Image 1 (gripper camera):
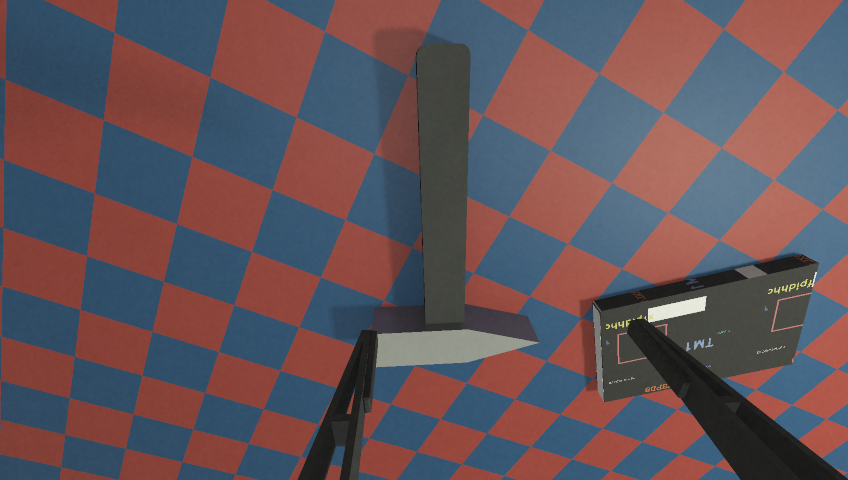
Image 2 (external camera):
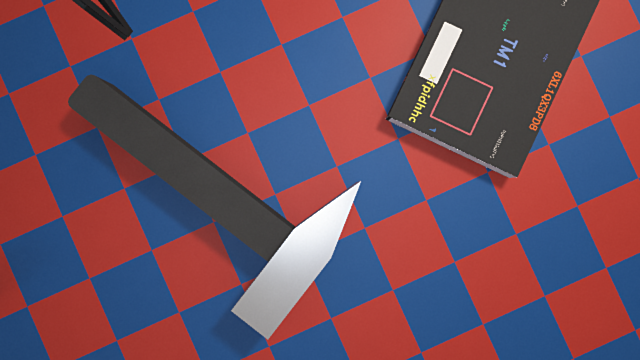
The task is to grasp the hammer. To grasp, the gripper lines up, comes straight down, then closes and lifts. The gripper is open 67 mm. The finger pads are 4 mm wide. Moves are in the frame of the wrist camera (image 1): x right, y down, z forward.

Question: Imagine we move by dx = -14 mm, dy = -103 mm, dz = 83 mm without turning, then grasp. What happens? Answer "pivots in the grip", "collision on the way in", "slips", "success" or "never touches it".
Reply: pivots in the grip

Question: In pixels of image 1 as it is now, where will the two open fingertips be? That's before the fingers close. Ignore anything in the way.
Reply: (369, 80) and (507, 77)

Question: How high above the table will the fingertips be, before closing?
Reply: 6 mm

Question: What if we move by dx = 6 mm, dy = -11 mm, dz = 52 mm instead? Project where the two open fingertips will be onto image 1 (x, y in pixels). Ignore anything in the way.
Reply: (407, 276) and (572, 270)

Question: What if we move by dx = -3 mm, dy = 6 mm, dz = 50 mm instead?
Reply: (384, 319) and (552, 313)

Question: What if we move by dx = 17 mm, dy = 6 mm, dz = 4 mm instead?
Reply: (440, 354) and (680, 344)

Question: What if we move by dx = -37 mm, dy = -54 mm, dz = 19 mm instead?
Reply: (268, 148) and (479, 142)
